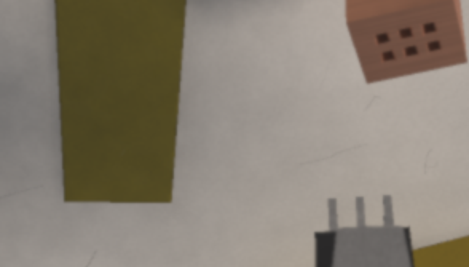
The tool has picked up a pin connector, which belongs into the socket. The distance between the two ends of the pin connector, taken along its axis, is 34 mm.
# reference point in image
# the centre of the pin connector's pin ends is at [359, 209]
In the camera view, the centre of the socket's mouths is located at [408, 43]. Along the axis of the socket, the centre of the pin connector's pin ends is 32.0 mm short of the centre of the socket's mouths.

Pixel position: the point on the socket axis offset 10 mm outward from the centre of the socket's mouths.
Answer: [411, 90]
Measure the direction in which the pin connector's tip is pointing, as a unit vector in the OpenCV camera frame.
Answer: [-0.04, -0.75, 0.66]
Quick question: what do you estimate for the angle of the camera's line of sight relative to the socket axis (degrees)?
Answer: 40.6 deg
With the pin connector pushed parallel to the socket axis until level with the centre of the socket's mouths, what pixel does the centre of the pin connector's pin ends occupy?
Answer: [356, 43]
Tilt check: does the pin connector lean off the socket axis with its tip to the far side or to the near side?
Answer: far side
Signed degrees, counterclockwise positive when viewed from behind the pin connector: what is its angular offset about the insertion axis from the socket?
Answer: -13.2
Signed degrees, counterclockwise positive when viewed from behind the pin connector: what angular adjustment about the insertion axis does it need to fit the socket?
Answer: +13.2
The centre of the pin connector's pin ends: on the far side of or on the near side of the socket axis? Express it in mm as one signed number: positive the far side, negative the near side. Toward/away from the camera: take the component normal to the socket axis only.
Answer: -1
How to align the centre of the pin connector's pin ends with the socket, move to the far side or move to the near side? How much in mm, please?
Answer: far side, 1 mm
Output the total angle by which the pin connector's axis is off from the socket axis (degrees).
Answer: 6.6 deg
